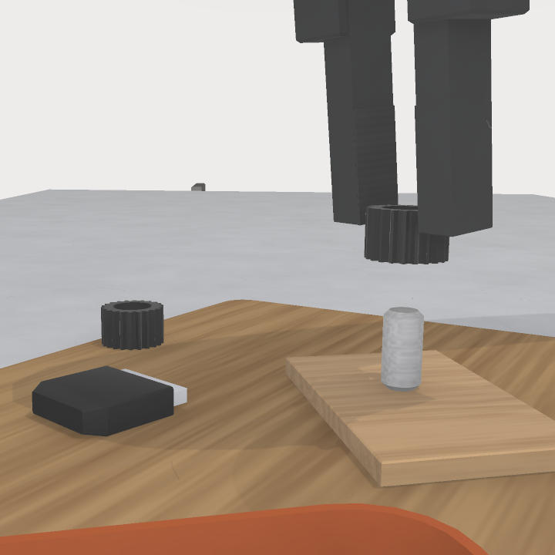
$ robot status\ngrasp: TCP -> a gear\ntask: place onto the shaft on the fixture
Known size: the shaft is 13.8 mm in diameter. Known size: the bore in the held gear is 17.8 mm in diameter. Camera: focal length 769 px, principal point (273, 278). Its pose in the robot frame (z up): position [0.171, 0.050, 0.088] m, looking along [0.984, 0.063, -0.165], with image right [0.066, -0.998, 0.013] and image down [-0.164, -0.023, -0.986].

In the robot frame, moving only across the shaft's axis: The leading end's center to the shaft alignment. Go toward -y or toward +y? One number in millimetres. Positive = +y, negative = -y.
0.0
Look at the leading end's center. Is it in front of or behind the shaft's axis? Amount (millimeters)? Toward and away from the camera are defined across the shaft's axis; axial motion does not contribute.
0.0 mm
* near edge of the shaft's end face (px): (403, 312)
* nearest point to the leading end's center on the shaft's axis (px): (406, 258)
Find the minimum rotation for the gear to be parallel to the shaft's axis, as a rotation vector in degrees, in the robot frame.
[0, 0, 0]
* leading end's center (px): (406, 258)
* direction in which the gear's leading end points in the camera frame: [-0.01, 0.99, 0.16]
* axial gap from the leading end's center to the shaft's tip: 17.8 mm
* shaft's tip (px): (403, 309)
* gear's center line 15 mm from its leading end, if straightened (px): (407, 214)
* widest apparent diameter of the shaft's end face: 29 px
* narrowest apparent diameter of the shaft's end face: 6 px
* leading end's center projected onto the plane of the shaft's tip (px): (403, 309)
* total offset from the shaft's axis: 0.0 mm
